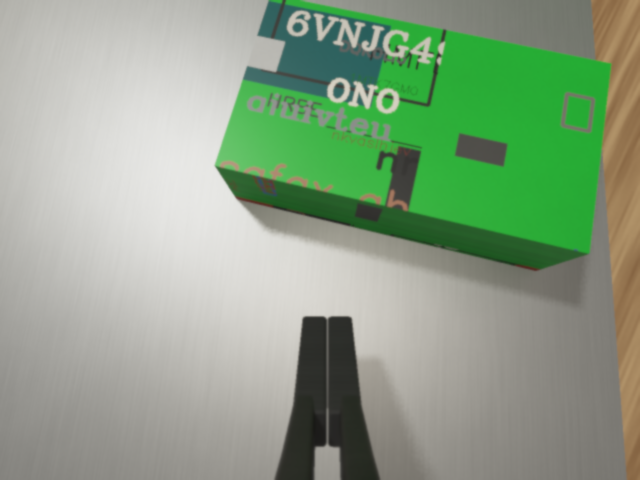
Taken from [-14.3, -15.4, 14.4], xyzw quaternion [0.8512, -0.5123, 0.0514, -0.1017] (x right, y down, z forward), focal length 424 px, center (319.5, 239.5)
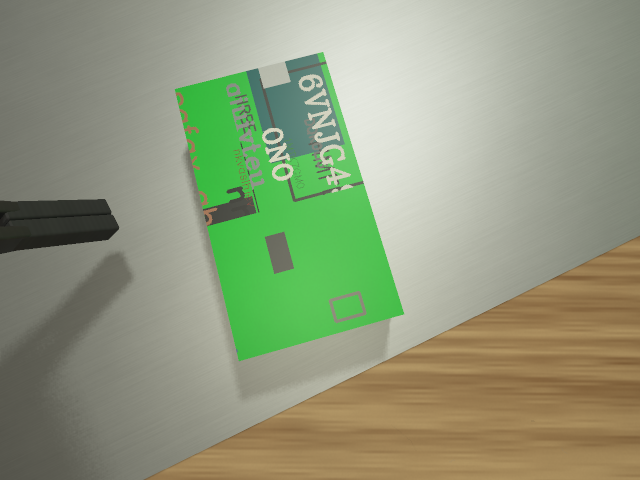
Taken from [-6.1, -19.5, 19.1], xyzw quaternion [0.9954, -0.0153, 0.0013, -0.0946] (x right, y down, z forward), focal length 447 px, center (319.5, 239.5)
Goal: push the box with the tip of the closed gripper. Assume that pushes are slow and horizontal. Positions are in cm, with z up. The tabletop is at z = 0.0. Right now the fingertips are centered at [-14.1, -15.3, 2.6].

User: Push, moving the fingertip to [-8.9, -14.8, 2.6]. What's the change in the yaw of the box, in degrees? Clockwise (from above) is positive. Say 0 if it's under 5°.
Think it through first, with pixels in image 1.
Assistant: The push goes from [327, 330] to [392, 162].
In image 1, it goes mostly up.
The center of mass is at [407, 137]. Projected to the push's height, it's at [413, 121].
The push's line passes through the center of mass.
Pushing up, through the center of mass, slides it with almost no turn.
Answer: 0

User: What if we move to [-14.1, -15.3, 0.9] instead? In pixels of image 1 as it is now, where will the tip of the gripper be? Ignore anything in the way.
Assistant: [327, 331]

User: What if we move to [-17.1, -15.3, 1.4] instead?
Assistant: [278, 425]
